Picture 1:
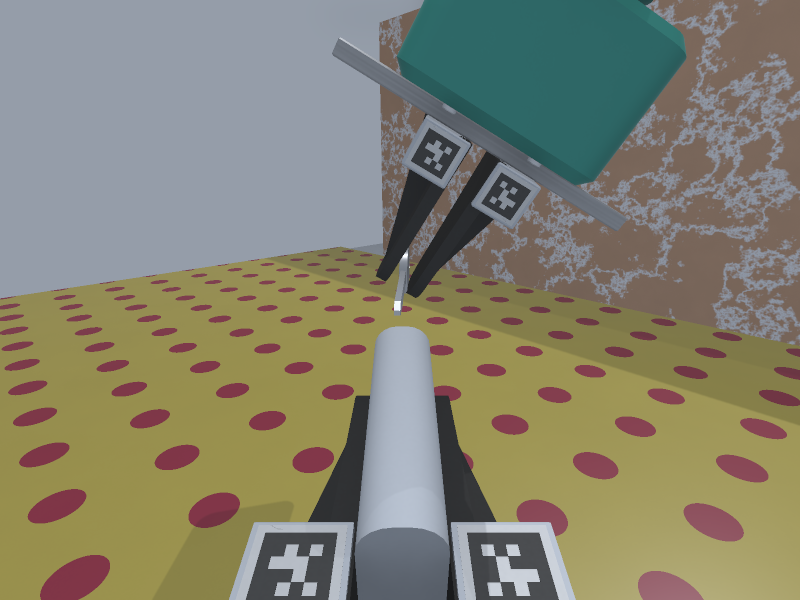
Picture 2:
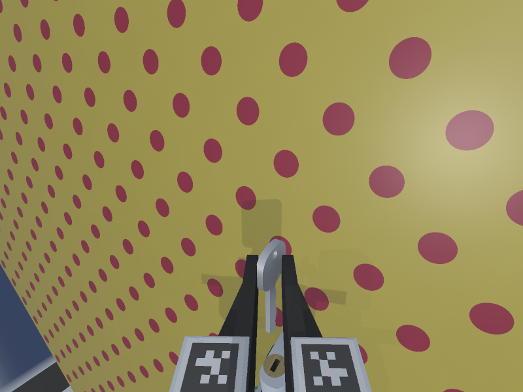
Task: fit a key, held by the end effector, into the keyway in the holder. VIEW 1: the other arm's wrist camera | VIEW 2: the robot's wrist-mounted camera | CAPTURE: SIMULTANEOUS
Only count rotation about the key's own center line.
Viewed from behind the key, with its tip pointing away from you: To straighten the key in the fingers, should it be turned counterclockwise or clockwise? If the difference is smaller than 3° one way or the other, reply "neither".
counterclockwise

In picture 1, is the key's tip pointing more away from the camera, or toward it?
toward
